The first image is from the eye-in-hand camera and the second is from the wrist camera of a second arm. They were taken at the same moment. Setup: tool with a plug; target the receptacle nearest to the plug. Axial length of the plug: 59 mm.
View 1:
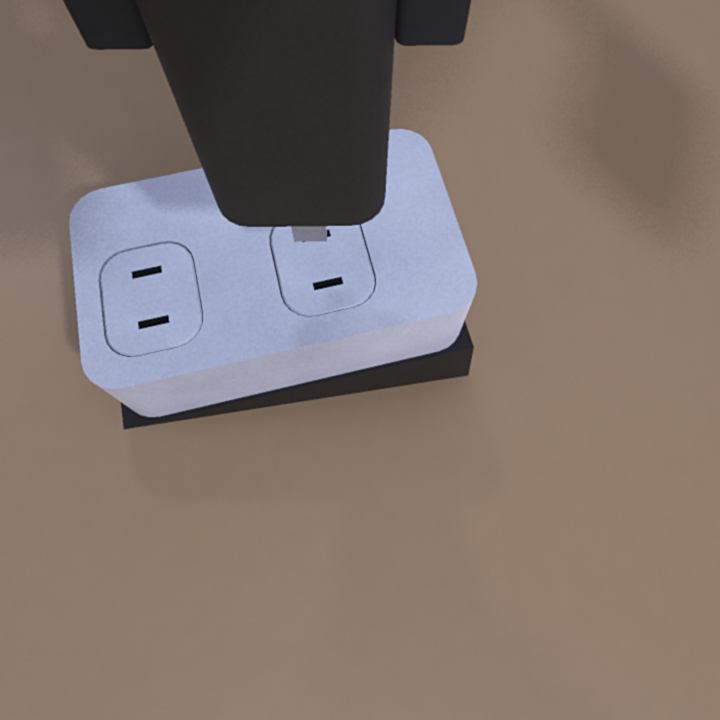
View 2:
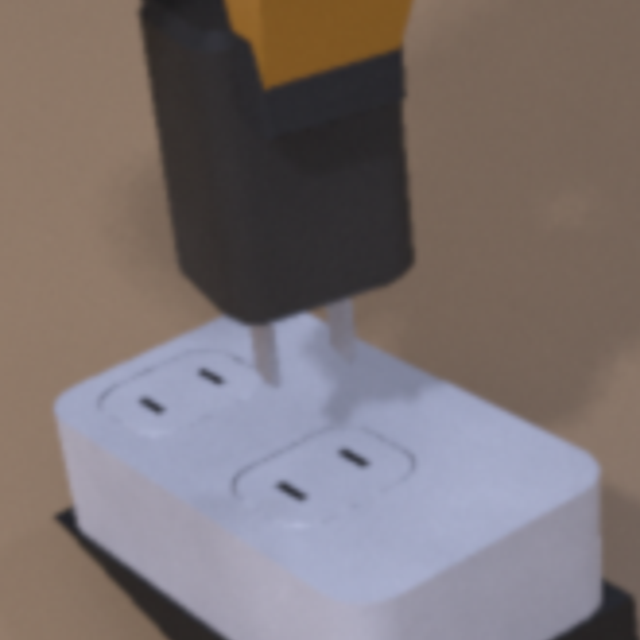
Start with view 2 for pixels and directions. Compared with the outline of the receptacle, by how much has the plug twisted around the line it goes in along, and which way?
Clockwise, 13°.

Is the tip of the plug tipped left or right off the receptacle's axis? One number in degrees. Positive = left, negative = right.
0

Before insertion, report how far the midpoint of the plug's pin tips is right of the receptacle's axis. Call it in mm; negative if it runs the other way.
-1

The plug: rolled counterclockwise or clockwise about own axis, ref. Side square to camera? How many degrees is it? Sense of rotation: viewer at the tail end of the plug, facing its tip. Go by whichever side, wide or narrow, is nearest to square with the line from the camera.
Counterclockwise, 22 degrees

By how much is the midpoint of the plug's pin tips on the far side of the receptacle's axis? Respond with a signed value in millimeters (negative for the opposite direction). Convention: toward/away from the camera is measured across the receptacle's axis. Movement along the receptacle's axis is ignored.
1

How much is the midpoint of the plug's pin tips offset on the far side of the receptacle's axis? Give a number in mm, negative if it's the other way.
1

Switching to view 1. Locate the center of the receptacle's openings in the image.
(321, 259)

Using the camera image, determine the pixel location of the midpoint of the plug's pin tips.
(311, 211)

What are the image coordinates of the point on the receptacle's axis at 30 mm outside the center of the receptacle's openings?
(310, 175)

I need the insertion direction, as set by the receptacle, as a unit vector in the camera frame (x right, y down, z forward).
[0.01, 0.34, 0.94]

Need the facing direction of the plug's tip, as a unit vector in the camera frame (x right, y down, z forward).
[0.01, 0.34, 0.94]

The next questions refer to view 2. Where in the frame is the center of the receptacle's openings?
(323, 474)

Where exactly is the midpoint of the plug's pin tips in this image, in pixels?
(306, 367)

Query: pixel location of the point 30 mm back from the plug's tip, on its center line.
(285, 186)

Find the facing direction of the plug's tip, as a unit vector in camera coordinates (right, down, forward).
[0.17, 0.81, 0.56]

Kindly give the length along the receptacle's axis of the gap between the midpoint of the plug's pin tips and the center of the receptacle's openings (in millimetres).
19 mm

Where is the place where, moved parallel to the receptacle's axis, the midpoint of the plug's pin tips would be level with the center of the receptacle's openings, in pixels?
(319, 473)

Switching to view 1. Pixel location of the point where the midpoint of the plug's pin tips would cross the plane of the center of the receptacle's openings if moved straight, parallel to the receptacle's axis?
(318, 260)

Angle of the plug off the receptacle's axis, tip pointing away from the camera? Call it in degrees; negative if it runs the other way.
0

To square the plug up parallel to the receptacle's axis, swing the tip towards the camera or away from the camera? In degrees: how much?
0 degrees
